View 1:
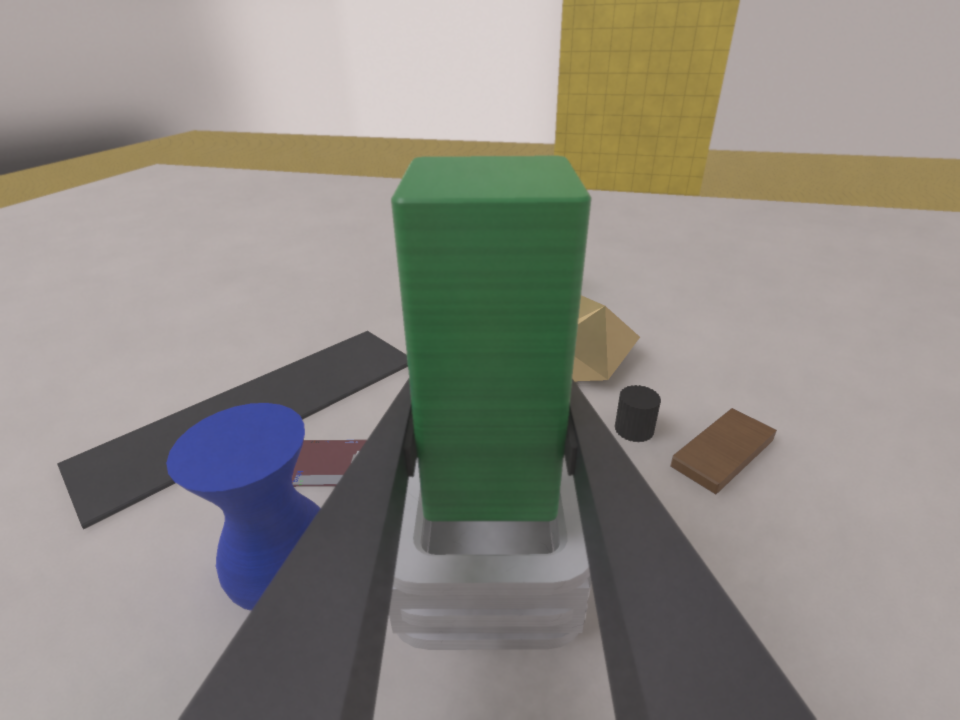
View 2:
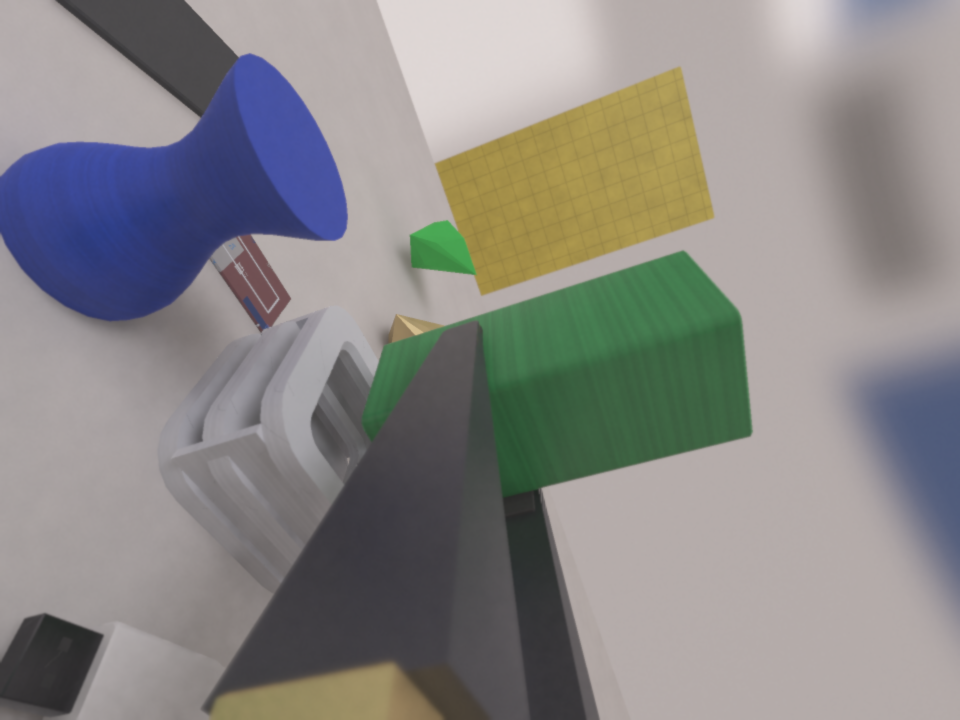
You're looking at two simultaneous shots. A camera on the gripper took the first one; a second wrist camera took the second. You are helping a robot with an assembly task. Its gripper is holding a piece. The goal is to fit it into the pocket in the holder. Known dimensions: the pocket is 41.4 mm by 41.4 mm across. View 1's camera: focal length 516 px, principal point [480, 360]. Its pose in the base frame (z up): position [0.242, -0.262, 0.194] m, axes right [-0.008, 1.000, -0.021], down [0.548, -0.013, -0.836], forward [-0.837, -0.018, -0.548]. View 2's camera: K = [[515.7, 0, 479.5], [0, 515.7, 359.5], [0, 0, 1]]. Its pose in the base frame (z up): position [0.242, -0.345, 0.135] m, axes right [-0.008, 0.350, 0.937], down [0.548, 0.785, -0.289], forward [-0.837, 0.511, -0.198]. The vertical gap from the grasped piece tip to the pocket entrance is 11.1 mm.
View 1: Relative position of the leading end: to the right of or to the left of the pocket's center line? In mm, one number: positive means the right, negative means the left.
+0.1

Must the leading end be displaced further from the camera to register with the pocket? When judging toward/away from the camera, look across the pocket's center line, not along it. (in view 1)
yes

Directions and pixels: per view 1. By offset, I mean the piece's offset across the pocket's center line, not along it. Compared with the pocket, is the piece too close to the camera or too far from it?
Too close

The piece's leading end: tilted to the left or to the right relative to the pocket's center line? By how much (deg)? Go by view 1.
1 degree left

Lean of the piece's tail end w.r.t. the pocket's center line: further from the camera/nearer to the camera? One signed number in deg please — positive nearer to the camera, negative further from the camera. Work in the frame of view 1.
0

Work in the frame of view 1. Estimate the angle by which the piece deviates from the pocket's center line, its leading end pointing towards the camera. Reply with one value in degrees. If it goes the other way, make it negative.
0
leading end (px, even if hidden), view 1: [489, 473]
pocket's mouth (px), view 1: [489, 494]
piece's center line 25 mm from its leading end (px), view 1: [489, 408]
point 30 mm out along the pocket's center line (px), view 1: [488, 422]
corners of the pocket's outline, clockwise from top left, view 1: [430, 450], [547, 449], [562, 549], [418, 550]
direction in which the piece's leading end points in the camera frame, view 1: [0.01, 0.84, 0.54]
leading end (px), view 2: [401, 428]
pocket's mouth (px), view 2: [367, 434]
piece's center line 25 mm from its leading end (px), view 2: [483, 405]
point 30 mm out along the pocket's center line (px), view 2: [462, 407]
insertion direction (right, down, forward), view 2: [-0.94, 0.29, 0.20]
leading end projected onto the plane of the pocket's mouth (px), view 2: [366, 438]
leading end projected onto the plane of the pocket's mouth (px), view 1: [490, 498]
